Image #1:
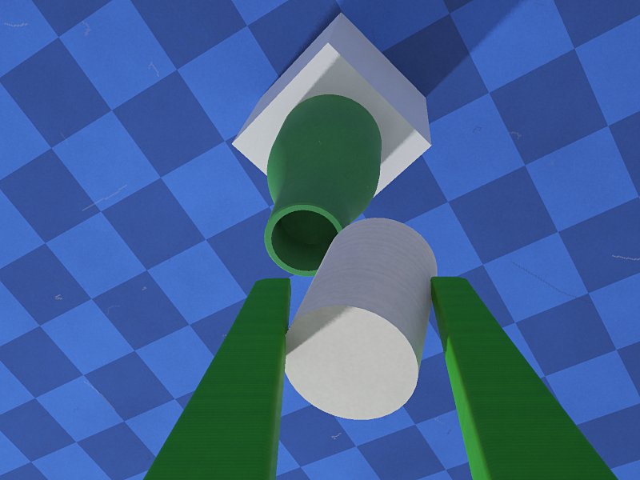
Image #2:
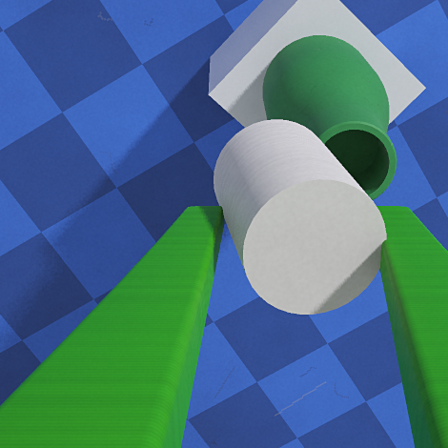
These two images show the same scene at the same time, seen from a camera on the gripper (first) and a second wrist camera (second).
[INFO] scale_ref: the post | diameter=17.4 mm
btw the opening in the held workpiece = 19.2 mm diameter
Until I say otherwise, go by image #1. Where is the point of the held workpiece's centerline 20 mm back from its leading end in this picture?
(362,324)
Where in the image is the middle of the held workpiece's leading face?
(381,267)
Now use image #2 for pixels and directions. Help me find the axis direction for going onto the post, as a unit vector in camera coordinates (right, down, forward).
[-0.09, -0.36, 0.93]
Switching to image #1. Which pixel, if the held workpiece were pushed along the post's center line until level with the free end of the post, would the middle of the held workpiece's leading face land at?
(382,247)
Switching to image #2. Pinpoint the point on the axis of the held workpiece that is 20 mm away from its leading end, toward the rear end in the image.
(298,219)
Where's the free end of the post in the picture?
(352,165)
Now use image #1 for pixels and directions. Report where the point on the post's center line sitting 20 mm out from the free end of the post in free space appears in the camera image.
(292,292)
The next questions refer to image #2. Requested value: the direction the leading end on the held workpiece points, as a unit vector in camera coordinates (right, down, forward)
[-0.23, -0.36, 0.91]
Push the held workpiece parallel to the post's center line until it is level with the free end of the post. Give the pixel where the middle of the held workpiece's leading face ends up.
(270,162)
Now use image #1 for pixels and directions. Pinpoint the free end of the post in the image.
(305,241)
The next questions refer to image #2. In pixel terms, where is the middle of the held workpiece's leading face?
(272,176)
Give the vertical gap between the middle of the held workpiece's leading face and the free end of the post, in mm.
8.1
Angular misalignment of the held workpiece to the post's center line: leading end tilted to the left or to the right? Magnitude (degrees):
8 degrees left
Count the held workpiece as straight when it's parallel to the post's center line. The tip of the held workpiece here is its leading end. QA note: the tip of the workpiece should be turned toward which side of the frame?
Right
